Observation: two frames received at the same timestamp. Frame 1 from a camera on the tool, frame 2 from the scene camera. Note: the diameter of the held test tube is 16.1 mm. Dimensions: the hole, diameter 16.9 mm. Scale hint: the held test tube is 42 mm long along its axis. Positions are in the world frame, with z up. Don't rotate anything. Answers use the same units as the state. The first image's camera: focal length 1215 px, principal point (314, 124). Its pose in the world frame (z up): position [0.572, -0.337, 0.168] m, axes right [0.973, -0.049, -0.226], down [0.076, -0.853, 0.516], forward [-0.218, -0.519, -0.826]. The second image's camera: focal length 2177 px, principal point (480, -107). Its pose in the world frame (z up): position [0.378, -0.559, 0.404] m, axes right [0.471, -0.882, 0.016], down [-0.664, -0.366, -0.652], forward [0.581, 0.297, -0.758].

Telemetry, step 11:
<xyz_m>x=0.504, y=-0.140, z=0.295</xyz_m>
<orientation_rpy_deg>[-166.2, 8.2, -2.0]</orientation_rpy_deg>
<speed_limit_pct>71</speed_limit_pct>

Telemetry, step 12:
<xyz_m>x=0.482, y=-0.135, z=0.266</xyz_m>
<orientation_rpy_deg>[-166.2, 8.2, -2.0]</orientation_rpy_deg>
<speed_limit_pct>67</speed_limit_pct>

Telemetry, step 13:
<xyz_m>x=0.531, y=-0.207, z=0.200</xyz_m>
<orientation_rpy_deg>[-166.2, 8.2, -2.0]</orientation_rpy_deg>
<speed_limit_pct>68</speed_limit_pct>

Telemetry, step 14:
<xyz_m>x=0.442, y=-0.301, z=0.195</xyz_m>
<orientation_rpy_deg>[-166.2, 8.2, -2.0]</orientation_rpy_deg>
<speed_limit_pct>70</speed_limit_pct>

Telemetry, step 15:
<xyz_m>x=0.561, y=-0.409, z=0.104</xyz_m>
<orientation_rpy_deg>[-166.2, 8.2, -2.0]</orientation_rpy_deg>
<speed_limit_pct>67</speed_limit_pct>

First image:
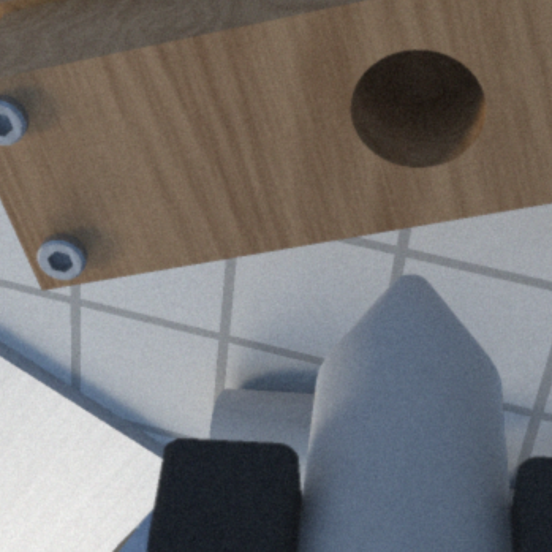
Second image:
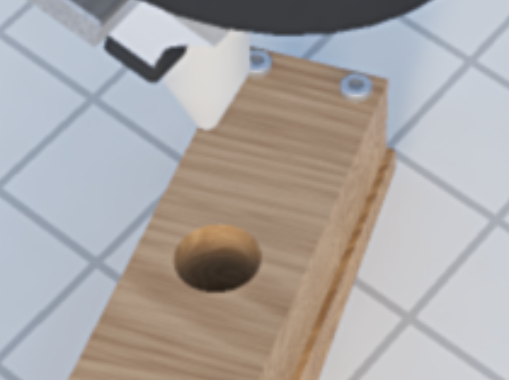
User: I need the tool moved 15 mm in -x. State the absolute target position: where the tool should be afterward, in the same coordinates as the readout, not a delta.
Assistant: x=0.546, y=-0.409, z=0.104
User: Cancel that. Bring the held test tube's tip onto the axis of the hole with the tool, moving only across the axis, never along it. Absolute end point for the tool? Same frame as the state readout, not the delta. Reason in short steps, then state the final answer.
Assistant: Now at x=0.561, y=-0.409, z=0.104
Move by x=0.000, y=-0.001, z=0.000
x: 0.561 + 0.000 = 0.561
y: -0.409 - 0.001 = -0.410
z: 0.104 + 0.000 = 0.104
Answer: x=0.561, y=-0.410, z=0.104
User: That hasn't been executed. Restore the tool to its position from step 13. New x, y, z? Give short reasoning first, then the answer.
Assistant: Now at x=0.561, y=-0.409, z=0.104
Move by x=-0.030, y=0.202, z=0.096
x: 0.561 - 0.030 = 0.531
y: -0.409 + 0.202 = -0.207
z: 0.104 + 0.096 = 0.200
Answer: x=0.531, y=-0.207, z=0.200
